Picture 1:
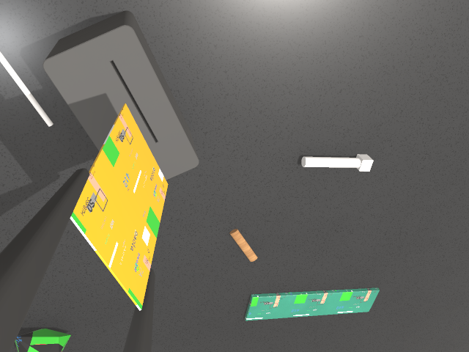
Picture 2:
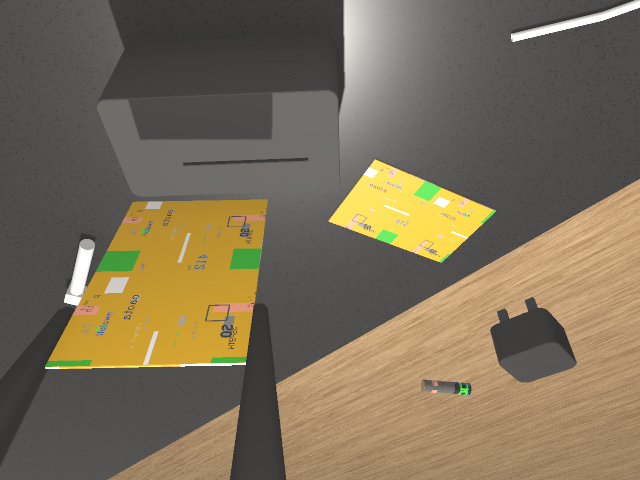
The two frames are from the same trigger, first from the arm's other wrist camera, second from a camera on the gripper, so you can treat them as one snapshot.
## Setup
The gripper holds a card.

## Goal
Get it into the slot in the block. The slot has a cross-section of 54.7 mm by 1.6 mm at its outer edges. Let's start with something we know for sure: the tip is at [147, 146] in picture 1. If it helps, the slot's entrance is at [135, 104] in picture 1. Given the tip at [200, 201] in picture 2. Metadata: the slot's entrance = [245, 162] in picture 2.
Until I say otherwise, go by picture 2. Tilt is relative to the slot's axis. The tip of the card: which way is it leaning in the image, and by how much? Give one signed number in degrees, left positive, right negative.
-3°
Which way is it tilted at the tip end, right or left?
right
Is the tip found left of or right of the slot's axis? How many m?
0.0151 m left
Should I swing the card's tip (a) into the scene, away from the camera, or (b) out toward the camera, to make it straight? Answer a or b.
b
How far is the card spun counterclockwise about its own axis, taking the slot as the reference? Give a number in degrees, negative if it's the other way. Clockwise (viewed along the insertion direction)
-2
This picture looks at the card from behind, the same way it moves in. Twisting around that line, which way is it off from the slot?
Clockwise.
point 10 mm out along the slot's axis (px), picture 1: [135, 111]
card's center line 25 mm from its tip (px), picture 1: [139, 172]
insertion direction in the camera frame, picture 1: [-0.22, -0.52, 0.83]
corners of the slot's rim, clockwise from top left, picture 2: [184, 163], [306, 158], [306, 161], [185, 165]
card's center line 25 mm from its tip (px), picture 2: [189, 236]
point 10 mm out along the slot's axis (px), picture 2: [243, 177]
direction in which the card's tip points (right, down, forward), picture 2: [-0.02, -0.57, 0.82]
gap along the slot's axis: 0.0254 m
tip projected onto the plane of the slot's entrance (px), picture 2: [209, 161]
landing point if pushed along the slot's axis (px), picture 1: [146, 127]
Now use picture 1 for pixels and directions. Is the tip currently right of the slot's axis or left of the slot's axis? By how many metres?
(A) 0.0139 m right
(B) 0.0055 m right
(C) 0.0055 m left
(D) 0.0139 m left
B
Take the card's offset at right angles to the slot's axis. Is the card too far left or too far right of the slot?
right
